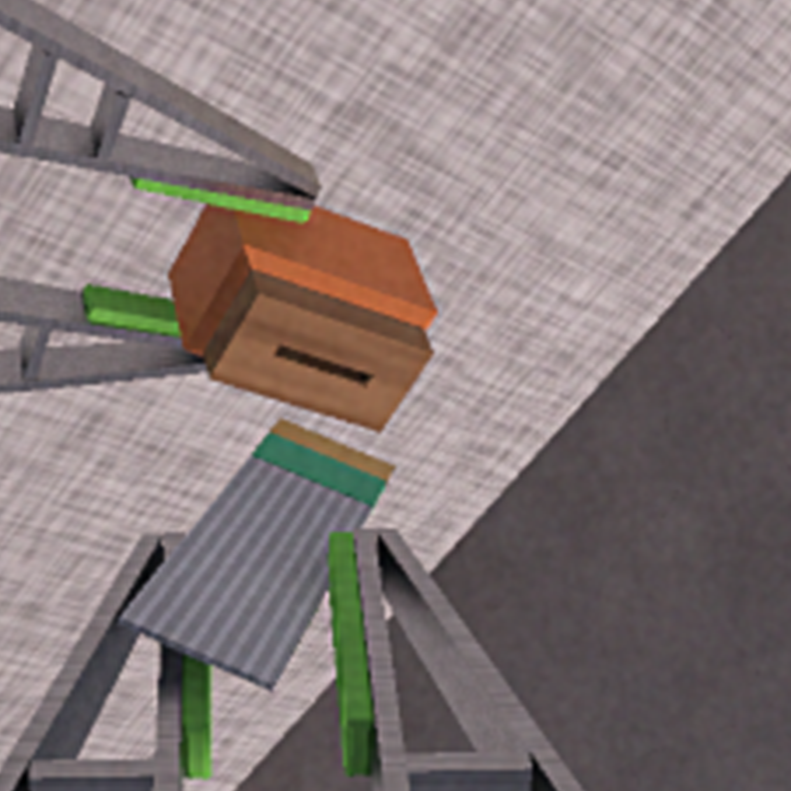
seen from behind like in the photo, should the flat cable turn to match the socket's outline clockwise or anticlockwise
clockwise

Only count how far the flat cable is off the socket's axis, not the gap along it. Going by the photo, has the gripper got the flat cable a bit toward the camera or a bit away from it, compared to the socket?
A bit toward the camera, 19.1 mm.

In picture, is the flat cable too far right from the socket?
No

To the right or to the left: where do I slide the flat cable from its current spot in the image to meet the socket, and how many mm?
To the right, 1.0 mm

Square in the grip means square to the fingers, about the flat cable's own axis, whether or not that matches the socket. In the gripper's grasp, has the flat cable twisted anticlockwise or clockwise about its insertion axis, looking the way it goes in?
Clockwise

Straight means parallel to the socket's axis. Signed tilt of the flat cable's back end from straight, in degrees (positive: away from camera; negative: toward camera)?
-27°

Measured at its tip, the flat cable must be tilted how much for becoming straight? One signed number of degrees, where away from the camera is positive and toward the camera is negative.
-27°

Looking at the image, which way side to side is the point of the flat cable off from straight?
Right

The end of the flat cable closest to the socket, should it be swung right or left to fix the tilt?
It should be swung left.
